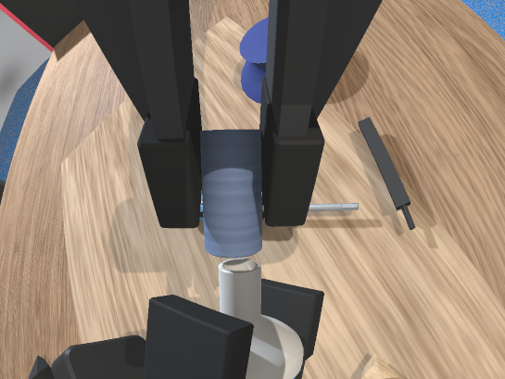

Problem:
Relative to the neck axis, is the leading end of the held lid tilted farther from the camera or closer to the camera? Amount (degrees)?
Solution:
farther, 2°

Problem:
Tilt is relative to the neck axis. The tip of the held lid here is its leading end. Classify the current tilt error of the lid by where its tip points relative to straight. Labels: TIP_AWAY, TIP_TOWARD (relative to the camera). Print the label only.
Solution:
TIP_AWAY

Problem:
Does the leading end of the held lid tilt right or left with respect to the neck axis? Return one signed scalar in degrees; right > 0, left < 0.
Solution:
0

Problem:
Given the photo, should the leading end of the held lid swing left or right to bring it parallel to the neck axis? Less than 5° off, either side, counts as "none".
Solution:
none
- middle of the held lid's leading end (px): (233, 247)
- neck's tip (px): (239, 265)
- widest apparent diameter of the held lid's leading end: 57 px
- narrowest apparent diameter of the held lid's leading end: 20 px
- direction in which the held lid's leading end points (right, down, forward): [0.02, 0.99, 0.10]
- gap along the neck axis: 5 mm
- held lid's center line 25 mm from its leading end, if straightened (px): (231, 145)
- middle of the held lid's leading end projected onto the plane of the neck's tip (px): (233, 265)
